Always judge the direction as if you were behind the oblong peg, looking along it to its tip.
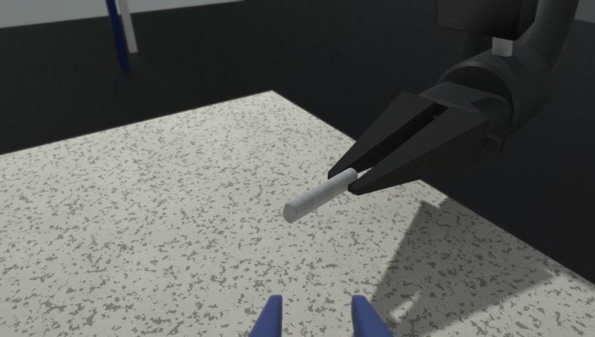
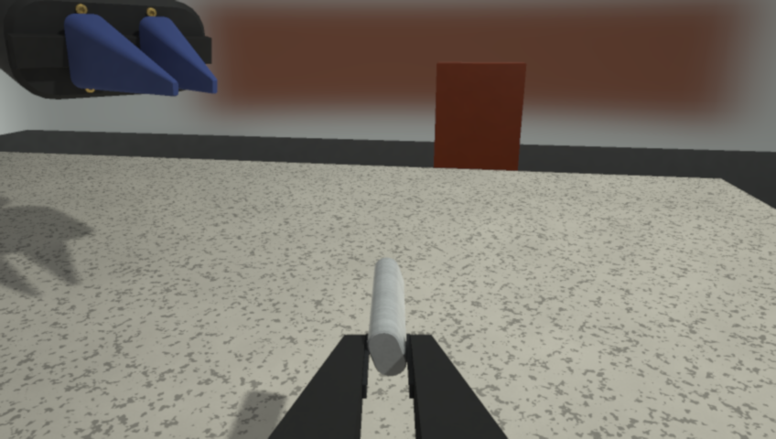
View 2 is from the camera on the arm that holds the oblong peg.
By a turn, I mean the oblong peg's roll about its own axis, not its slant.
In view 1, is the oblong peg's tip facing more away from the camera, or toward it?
toward

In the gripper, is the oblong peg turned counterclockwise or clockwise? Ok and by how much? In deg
18 degrees counterclockwise

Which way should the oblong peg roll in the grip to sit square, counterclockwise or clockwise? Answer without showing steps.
clockwise
